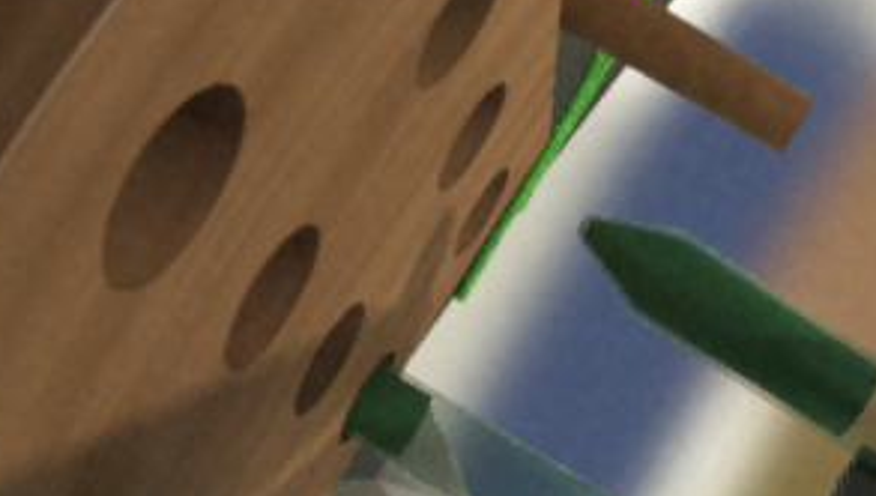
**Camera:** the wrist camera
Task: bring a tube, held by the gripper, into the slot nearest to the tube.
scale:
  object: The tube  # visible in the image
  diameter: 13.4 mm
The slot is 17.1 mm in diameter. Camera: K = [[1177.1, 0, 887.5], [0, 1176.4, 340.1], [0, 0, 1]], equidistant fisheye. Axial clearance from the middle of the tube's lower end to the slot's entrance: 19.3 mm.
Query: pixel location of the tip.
(583, 224)
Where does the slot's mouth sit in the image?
(472, 137)
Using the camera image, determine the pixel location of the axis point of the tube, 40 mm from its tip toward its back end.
(829, 383)
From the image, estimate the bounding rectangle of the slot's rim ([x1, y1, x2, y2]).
[437, 82, 506, 191]
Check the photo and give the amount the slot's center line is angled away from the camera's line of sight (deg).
77°
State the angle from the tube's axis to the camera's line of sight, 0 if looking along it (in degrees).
83°
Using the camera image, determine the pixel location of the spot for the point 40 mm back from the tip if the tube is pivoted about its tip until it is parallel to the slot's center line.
(835, 372)
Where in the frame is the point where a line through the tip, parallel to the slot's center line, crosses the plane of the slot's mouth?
(464, 153)
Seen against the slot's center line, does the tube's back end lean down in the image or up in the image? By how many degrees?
Down, 2°
